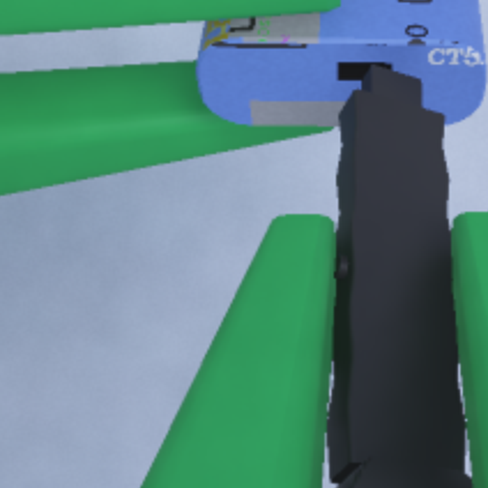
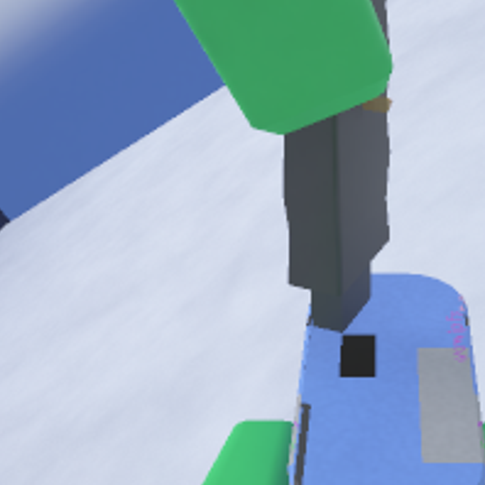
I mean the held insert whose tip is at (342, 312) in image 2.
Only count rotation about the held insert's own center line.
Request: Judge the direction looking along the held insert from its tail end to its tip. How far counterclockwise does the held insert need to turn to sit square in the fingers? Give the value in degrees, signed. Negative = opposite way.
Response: +25
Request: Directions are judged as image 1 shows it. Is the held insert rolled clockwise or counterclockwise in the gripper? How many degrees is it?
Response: clockwise, 25°
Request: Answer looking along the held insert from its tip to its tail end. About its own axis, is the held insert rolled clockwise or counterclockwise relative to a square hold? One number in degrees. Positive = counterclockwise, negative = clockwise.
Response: +25
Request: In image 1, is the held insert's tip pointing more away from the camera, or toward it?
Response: away
